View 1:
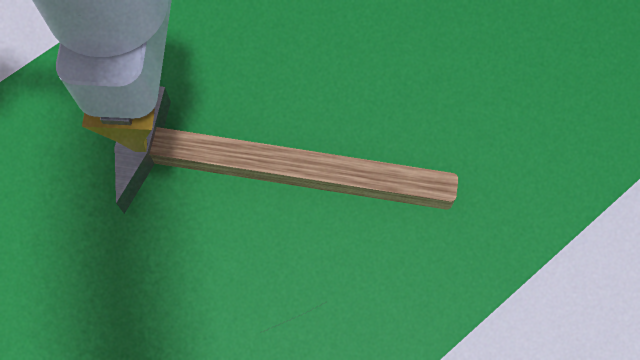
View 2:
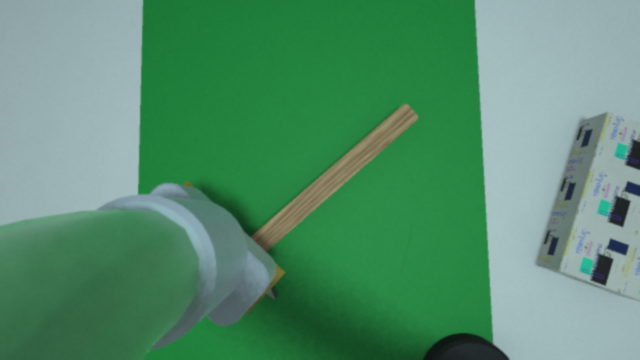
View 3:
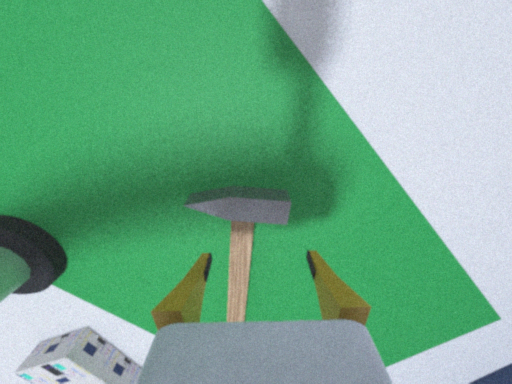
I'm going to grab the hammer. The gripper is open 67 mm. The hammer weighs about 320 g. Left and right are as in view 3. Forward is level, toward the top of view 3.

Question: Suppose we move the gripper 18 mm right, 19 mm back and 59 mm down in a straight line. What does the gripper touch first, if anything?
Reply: The hammer
